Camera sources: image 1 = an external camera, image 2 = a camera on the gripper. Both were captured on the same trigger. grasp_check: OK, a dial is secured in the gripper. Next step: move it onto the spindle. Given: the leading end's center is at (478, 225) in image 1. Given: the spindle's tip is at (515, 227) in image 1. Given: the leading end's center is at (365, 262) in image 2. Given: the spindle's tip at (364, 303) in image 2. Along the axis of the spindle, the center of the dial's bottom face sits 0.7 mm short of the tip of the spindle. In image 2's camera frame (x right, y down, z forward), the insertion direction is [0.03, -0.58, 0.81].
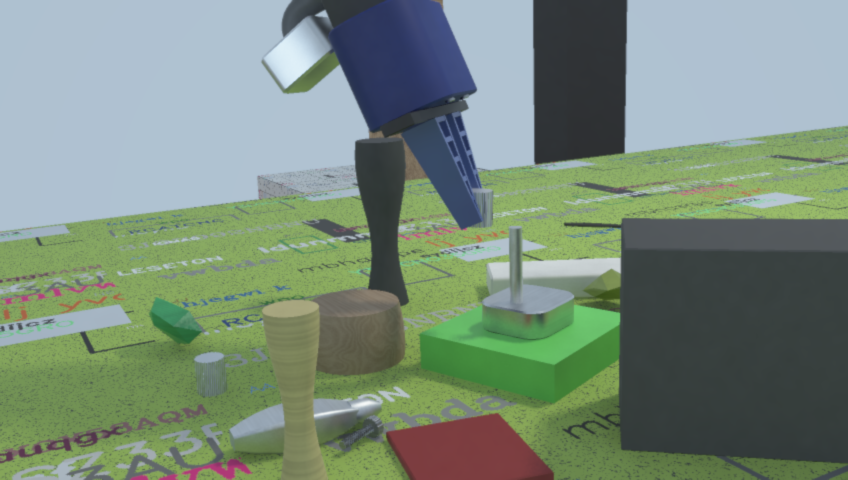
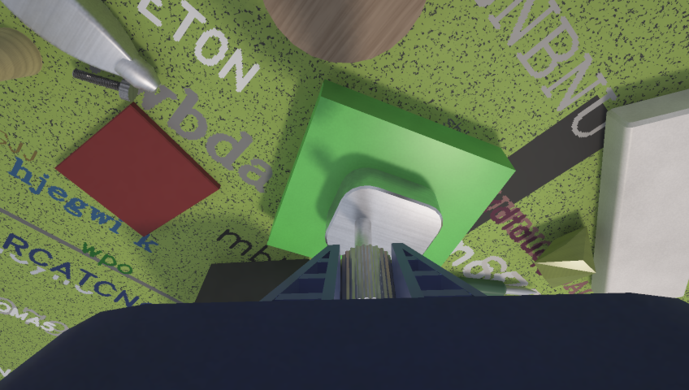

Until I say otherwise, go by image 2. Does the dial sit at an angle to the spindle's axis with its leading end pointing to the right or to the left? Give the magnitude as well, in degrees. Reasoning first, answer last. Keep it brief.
Leading end at (365, 262)
10 mm back along its center line: (367, 288)
If it were straight, that would be at (366, 287)
The difference has a component of 0.8 px to the right
At about 3.53 px/mm, that's 0.8 / 3.53 = 0.2 mm
Its tail end leans asin(0.2 / 10) = 1° that way, so its leading end points to the left
Answer: Left, 1°
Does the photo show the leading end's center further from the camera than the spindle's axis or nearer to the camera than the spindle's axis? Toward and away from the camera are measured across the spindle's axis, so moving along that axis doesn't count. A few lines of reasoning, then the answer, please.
Image 2: leading end at (365, 262), spindle at (364, 303)
Image 1: leading end at (478, 225), spindle at (515, 227)
Let g be the gap along the axis, d the offset away from image 2's camera, and s the offset to the right in image 2
s ≈ 0.7 mm
In image 2 it looks -12.0 mm out along the axis: 0.79 g + 0.62 d = -12.0
In image 1 it looks -19.9 mm across the axis (right is positive): 0.99 d + 0.15 s = -19.9
Solving: g = 0.7 mm, d = -20.2 mm
Answer: Nearer
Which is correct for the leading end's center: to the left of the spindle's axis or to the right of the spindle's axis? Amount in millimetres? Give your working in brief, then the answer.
Leading end at (365, 262), spindle at (364, 303)
Gap along the axis ≈ 0.7 mm
Pushed straight on, it lands at (365, 260)
Its miss has a component of 2.1 px to the right
Scale that way ≈ 3.11 px/mm
Offset = 2.1 / 3.11 = 0.7 mm
Answer: Right, 0.7 mm
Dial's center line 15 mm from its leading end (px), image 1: (478, 197)
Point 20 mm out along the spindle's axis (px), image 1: (514, 190)
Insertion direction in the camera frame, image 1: [0.04, 0.97, 0.23]
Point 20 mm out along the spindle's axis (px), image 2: (365, 358)
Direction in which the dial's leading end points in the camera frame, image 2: [0.00, -0.61, 0.79]
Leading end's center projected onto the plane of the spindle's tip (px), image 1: (478, 226)
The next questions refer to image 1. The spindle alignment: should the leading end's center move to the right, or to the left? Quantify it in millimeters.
Right, 19.8 mm
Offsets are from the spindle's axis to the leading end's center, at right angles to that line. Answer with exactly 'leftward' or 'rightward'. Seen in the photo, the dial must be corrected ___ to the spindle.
rightward
